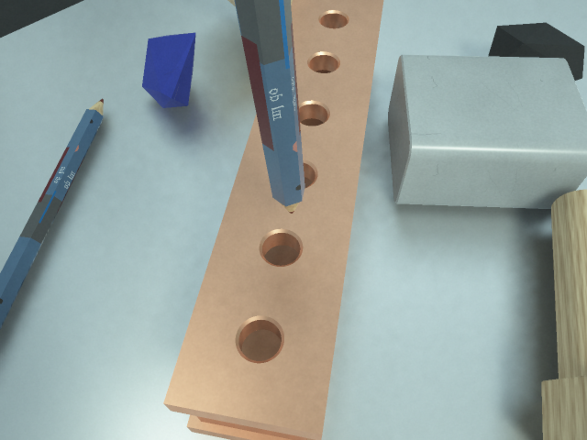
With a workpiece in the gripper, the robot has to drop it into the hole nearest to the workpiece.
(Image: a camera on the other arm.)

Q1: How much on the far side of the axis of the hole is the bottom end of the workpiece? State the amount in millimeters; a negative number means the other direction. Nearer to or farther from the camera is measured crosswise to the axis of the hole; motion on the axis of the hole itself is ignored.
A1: 4
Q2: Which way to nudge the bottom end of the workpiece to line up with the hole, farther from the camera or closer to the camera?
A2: closer
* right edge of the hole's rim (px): (300, 246)
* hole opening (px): (281, 247)
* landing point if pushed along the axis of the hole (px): (292, 235)
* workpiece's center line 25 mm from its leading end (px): (283, 155)
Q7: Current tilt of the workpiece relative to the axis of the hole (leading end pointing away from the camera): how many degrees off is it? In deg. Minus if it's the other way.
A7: 5
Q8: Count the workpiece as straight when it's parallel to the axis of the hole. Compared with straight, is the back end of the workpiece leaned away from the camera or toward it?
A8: Toward the camera
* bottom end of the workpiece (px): (291, 212)
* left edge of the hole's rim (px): (261, 248)
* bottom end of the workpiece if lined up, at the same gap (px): (279, 225)
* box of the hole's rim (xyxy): [261, 231, 300, 264]
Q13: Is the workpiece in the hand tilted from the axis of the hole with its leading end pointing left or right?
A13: right
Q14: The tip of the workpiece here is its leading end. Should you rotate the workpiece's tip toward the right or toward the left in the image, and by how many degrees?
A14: Toward the left, 3°
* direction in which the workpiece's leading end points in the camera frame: [0.06, 0.47, 0.88]
